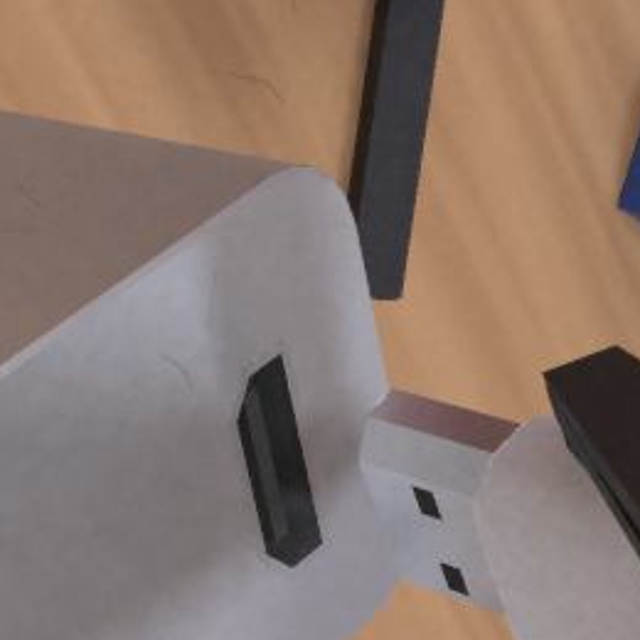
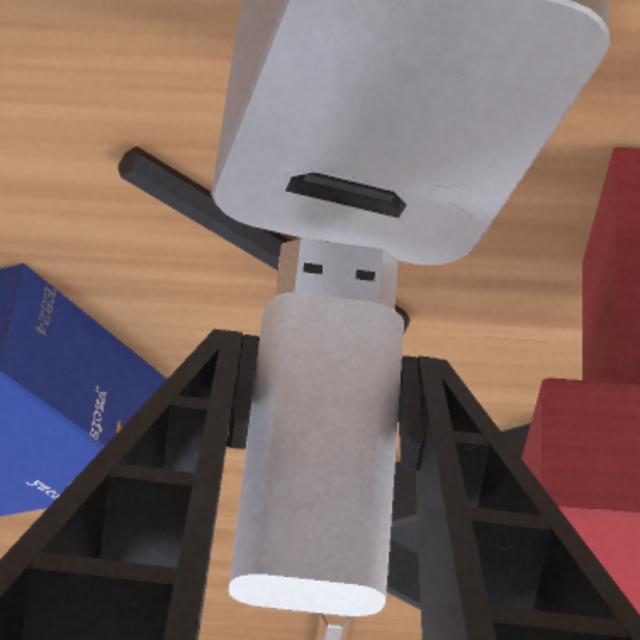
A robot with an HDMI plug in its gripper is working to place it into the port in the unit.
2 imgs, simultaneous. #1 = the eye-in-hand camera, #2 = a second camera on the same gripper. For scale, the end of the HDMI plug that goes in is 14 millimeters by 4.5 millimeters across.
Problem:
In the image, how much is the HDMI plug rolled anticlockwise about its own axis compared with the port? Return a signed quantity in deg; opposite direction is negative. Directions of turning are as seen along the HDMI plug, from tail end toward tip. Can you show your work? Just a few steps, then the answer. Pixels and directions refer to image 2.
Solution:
Across its tip, its midline runs from (281, 244) to (397, 260)
Matched to the port, that would run from (283, 239) to (395, 265)
So it's rolled about 10° anticlockwise
So: +10

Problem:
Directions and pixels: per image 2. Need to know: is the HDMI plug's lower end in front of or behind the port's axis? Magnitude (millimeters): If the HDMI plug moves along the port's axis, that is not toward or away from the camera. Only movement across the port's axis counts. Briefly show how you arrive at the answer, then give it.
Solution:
Image 2: tip at (339, 252), port at (348, 193)
Image 1: tip at (399, 496), port at (276, 469)
Let g be the gap along the axis, d the offset away from image 2's camera, and s the offset to the right in image 2
s ≈ -0.3 mm
In image 2 it looks 7.1 mm out along the axis: 0.81 g + 0.58 d = 7.1
In image 1 it looks -0.7 mm across the axis (down is positive): -0.82 d - 0.57 s = -0.7
Solving: g = 8.0 mm, d = 1.1 mm
So: 1.1 mm behind

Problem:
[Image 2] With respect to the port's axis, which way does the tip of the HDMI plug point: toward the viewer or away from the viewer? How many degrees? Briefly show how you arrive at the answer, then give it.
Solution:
If it were straight, the HDMI plug would be seen about 56° from end-on
It's seen about 56° from end-on
Its tail end leans 56 - 56 = 0°
So: 0°
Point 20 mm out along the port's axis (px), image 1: (575, 565)
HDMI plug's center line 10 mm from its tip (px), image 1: (553, 546)
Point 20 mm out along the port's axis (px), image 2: (334, 334)
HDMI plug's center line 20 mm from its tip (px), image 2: (325, 399)
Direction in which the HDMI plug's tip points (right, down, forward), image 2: [0.05, -0.84, 0.54]
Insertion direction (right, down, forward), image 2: [0.06, -0.84, 0.53]
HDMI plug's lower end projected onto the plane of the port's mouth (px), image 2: (345, 198)
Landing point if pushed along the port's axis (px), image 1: (288, 461)
